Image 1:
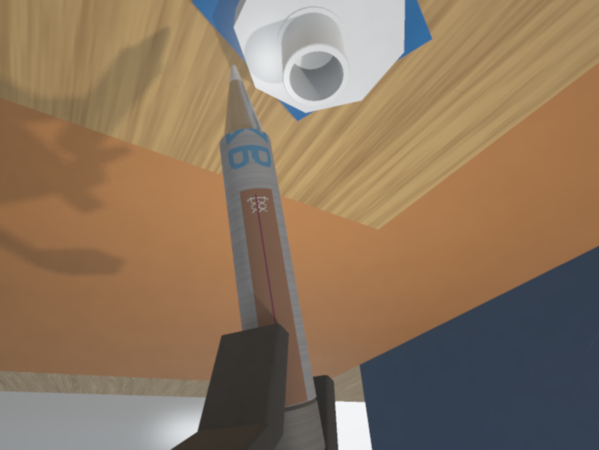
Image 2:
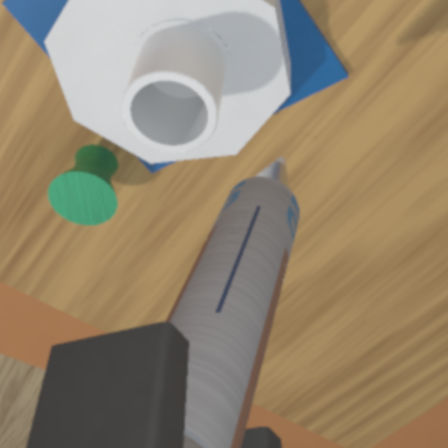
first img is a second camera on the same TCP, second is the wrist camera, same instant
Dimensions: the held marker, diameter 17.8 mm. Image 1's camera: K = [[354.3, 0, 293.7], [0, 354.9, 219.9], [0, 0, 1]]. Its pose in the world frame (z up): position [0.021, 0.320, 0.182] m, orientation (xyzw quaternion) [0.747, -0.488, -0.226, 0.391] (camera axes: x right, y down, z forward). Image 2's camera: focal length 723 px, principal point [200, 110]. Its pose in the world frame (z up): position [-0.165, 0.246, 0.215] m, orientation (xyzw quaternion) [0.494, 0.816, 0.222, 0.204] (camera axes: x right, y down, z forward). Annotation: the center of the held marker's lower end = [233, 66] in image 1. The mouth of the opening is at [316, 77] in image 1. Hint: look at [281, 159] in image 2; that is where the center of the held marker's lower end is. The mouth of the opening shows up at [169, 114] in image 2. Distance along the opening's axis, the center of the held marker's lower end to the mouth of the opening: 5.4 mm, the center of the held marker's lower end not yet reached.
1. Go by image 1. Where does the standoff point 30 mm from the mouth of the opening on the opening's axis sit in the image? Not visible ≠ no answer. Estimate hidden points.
[323, 124]
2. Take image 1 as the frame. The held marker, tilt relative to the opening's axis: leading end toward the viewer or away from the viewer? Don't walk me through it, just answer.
Toward
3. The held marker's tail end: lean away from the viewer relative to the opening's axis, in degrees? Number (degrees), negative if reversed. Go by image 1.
16.5
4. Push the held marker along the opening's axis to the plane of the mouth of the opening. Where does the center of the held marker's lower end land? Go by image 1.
[234, 58]
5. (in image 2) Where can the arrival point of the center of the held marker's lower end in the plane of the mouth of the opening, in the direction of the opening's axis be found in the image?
[281, 147]
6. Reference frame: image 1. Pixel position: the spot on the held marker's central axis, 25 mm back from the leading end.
[241, 121]
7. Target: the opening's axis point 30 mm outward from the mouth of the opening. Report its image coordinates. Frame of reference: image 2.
[151, 182]
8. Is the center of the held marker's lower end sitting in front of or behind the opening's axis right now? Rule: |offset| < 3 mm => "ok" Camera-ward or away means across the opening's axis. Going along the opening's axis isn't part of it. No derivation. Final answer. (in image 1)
In front
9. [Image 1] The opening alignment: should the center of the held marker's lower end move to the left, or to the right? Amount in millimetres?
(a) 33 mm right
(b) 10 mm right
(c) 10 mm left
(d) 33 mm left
a
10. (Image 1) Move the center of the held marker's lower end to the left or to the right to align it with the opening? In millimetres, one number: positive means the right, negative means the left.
33
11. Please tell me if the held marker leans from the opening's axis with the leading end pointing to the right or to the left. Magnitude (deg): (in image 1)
Left, 8.0 deg
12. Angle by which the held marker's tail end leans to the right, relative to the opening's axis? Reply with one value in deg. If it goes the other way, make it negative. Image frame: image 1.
8.0
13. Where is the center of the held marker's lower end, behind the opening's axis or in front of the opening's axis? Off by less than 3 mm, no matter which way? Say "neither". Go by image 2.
Behind
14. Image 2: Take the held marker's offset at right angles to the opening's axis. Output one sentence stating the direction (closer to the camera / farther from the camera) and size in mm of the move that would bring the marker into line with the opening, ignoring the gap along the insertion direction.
Move it 6 mm closer to the camera.
